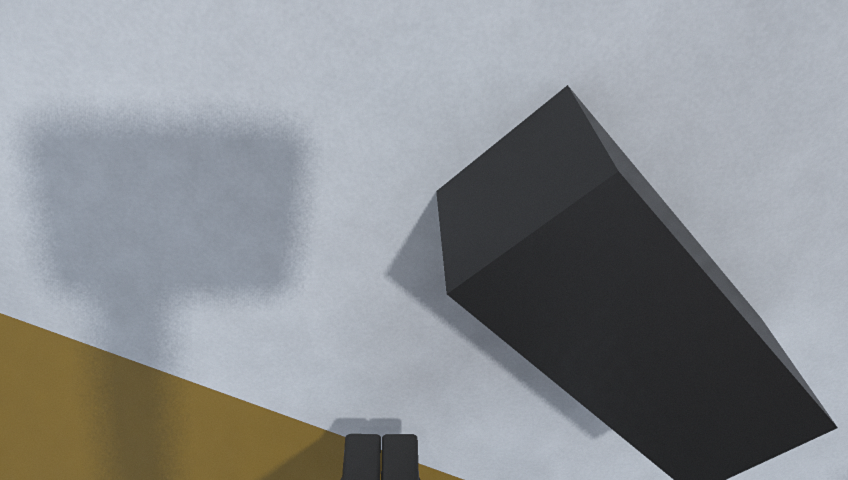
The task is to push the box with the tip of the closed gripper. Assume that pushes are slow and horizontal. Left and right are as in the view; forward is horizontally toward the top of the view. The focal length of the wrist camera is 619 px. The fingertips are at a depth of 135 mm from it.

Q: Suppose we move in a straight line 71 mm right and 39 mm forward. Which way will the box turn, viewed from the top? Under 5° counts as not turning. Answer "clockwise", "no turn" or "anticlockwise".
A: anticlockwise

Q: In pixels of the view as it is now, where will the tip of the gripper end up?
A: (754, 302)

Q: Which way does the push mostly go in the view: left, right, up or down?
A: right
